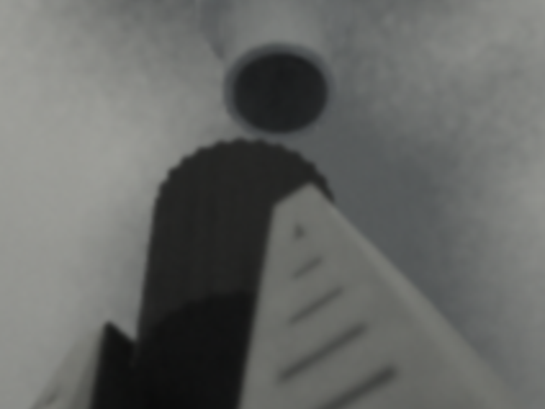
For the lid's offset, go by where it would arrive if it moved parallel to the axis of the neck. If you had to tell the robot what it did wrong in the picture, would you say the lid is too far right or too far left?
I'd say it's too far left.
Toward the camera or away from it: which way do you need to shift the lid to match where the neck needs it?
Toward
